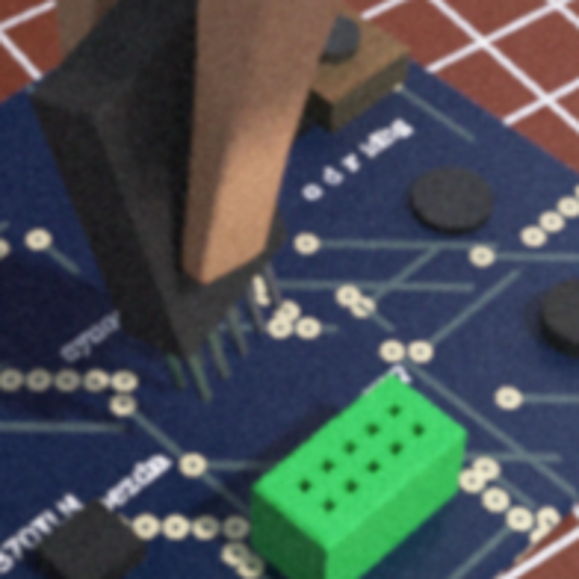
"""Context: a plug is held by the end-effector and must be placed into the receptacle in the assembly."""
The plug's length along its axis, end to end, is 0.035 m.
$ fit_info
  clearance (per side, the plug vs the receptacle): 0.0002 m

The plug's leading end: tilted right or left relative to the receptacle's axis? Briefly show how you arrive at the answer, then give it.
Leading end at (229, 347)
30 mm back along its center line: (137, 87)
If it were straight, that would be at (232, 84)
The difference has a component of 95.4 px left
At about 14.21 px/mm, that's 95.4 / 14.21 = 6.7 mm
Its top leans asin(6.7 / 30) = 13° that way, so its leading end points right
So: right

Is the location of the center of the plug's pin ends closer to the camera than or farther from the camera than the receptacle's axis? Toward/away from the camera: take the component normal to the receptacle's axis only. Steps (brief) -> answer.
Leading end at (229, 347), receptacle at (360, 456)
Gap along the axis ≈ 1.1 mm
Pushed straight in, it lands at (229, 355)
Its miss has a component of 93.7 px farther from the camera
Scale that way ≈ 10.21 px/mm
Offset = 93.7 / 10.21 = 9.2 mm
So: farther

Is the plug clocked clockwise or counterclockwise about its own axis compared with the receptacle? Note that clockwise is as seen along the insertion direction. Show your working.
Across its leading end, its midline runs from (190, 396) to (267, 299)
Matched to the receptacle, that would run from (181, 391) to (276, 304)
So it's rolled about 10° counterclockwise
So: counterclockwise

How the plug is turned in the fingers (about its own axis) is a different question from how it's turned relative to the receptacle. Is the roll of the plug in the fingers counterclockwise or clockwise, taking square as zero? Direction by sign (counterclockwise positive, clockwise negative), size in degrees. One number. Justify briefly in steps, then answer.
Across its leading end, its midline runs from (190, 396) to (267, 299)
Square in the fingers, that would run from (181, 391) to (276, 304)
So it's rolled about 10° counterclockwise
So: +10

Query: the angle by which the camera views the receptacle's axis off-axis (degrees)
35°

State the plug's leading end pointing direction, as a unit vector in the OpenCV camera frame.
[0.21, 0.67, 0.72]

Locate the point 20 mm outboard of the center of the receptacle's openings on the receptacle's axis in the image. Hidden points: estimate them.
(375, 293)

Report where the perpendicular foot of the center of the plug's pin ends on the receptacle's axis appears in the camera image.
(361, 448)
